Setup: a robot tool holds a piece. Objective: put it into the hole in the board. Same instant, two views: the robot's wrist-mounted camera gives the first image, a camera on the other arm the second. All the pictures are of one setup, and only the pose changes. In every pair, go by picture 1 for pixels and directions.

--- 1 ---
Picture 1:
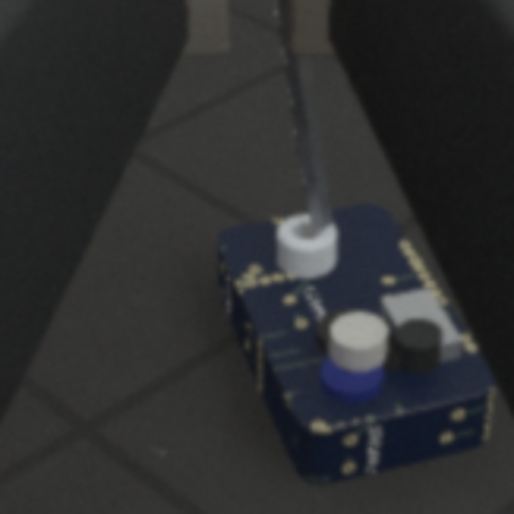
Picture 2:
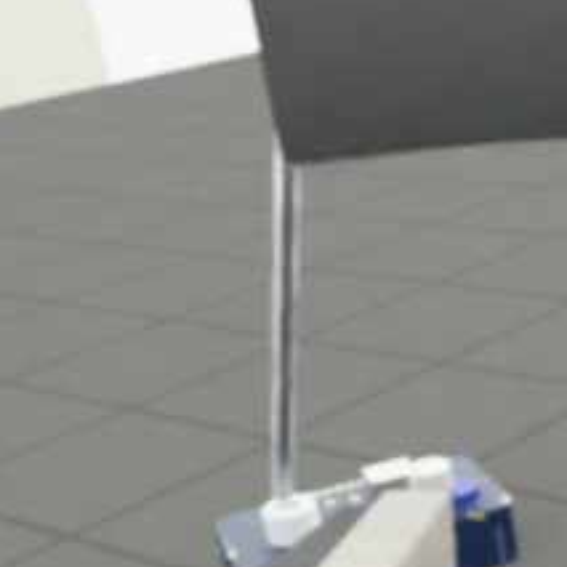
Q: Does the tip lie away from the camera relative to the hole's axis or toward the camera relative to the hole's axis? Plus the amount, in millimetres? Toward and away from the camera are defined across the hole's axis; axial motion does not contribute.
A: 1 mm away

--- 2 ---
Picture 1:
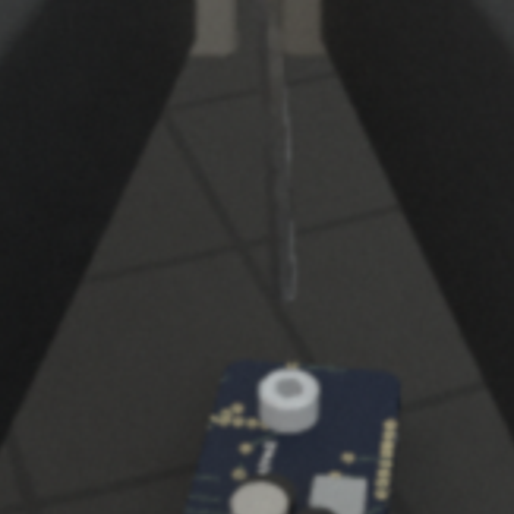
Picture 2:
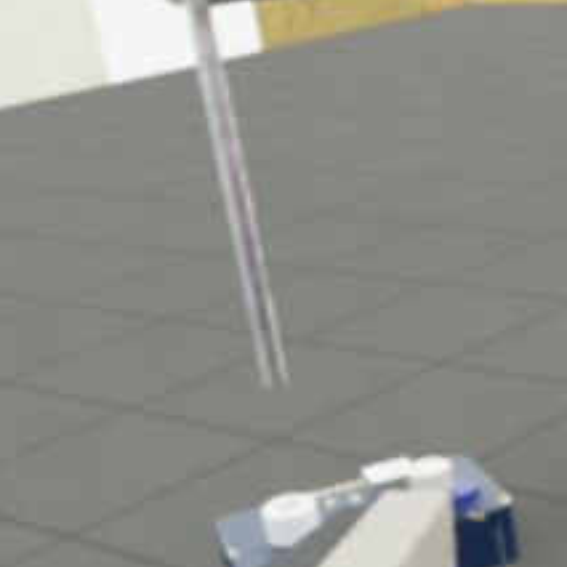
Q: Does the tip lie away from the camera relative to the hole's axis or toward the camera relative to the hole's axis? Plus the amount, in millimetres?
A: 2 mm toward

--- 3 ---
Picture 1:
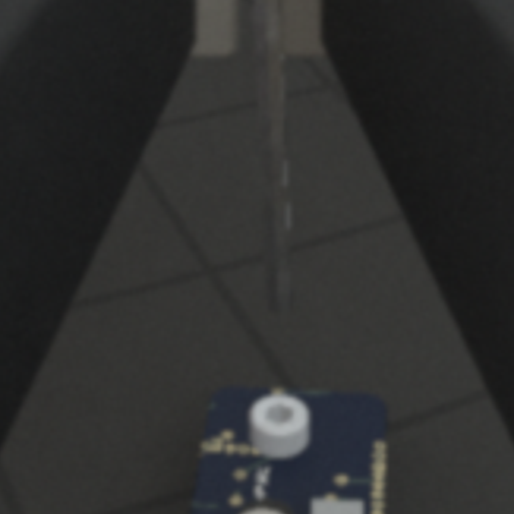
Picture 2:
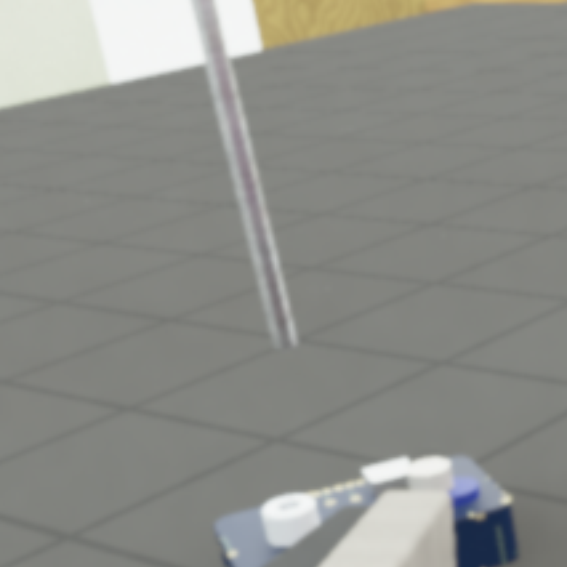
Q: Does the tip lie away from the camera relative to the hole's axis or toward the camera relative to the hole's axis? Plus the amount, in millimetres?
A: 5 mm toward

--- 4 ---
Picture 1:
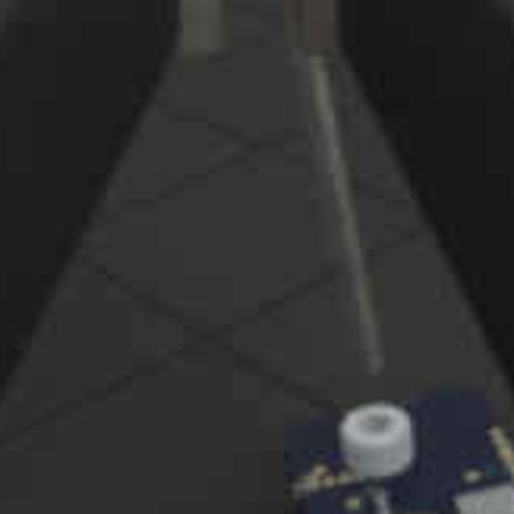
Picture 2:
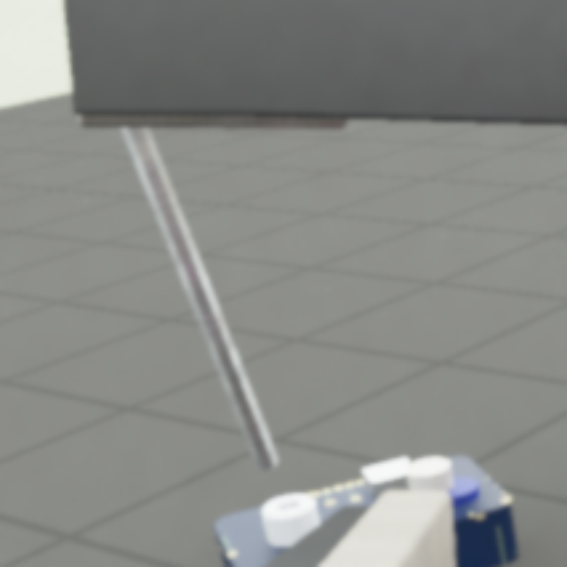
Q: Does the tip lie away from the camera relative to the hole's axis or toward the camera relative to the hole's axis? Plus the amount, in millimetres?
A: 1 mm away
